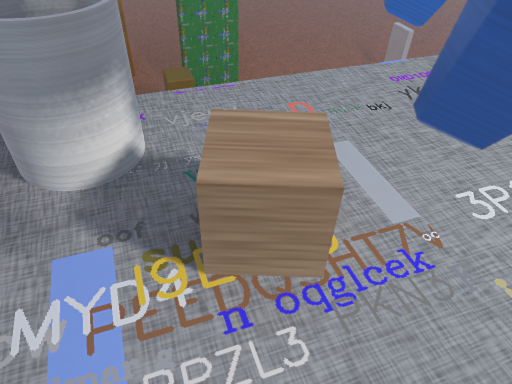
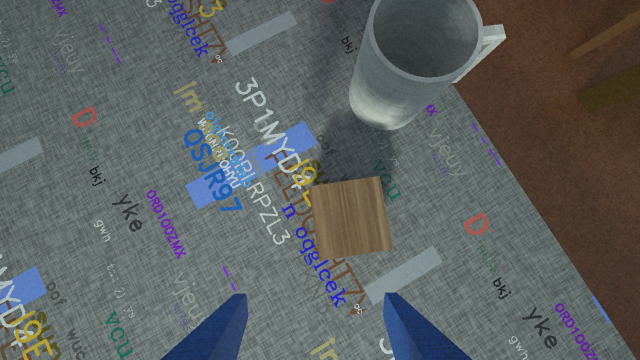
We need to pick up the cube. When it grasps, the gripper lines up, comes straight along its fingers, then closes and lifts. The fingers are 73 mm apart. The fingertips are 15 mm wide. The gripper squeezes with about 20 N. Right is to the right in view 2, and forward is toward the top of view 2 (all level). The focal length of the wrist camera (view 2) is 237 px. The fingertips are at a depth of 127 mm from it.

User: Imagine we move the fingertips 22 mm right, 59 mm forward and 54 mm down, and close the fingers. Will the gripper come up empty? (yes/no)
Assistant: no

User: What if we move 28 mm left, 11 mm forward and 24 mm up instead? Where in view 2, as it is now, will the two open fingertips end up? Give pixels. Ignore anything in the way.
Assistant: (167, 300) and (334, 299)

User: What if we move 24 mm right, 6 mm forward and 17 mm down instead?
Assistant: (294, 283) and (413, 282)
